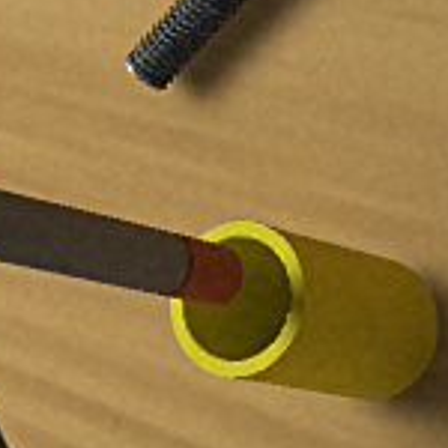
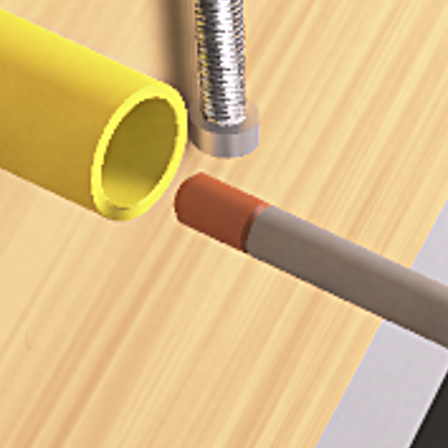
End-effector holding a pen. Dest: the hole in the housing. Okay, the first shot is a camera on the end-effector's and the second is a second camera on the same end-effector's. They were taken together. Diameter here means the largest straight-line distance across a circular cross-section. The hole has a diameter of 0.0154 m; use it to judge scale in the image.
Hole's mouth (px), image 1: x=235, y=298
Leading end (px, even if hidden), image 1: x=221, y=276
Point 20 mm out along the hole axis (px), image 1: x=133, y=276
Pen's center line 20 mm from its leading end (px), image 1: x=115, y=252
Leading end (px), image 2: x=186, y=195
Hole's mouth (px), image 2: x=141, y=153
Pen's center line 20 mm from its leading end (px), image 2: x=318, y=257
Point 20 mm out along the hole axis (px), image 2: x=274, y=215
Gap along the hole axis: 6.9 mm
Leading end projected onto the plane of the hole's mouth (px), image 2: x=141, y=174
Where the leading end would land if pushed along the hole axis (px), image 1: x=254, y=284
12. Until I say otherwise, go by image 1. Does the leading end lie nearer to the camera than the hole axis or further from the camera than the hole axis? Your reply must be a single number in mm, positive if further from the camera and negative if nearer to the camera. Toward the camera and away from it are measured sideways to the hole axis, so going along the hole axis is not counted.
-2.3
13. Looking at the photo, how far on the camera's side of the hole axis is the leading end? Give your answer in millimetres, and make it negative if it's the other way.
2.3
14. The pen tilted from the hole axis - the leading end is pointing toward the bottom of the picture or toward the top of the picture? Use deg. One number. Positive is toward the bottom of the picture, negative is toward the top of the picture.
0
